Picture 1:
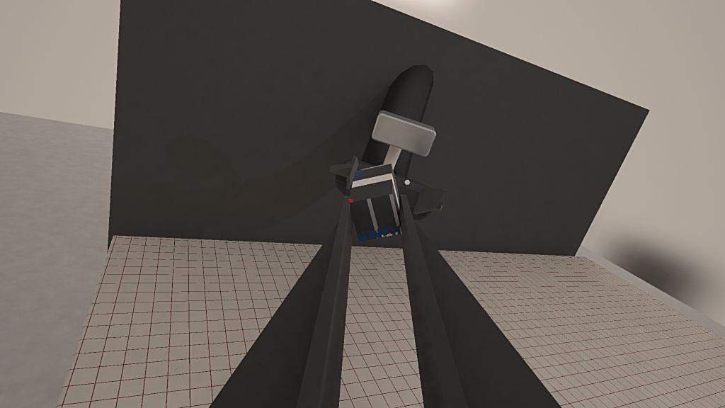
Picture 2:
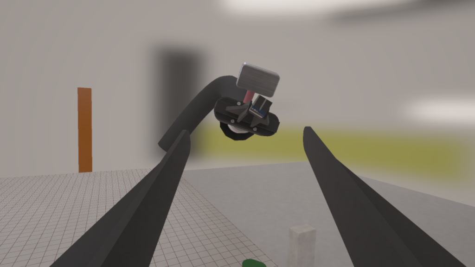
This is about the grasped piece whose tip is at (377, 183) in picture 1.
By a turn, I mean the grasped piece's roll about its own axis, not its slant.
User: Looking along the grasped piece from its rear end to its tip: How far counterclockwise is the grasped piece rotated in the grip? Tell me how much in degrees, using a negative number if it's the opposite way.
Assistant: 12
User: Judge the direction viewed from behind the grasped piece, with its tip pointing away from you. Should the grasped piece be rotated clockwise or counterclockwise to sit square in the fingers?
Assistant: Clockwise
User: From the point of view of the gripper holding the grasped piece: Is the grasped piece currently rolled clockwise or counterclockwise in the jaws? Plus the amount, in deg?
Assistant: Counterclockwise, 12 degrees
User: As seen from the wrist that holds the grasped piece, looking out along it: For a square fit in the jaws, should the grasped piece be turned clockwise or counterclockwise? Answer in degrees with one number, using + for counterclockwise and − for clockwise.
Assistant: -12
